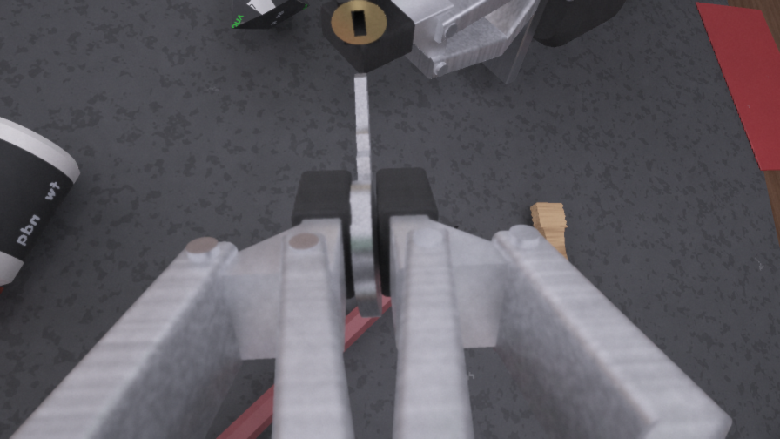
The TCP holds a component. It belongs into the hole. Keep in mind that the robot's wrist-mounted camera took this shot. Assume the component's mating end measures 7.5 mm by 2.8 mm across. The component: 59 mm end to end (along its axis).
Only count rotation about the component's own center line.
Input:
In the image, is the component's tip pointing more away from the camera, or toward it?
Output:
Away

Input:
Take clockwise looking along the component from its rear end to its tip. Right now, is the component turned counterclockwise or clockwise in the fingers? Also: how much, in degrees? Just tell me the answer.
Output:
5° counterclockwise
